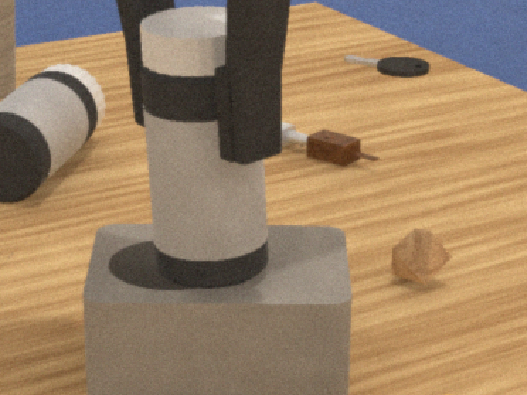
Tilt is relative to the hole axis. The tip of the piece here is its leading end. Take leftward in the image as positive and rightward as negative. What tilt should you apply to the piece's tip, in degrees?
3°
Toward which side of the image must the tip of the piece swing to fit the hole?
Left
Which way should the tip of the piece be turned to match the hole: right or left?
Left
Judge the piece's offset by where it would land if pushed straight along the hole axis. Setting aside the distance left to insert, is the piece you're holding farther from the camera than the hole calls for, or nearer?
Nearer
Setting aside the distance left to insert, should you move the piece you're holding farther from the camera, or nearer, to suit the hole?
Farther
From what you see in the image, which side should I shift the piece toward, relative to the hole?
The left
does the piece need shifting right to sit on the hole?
no
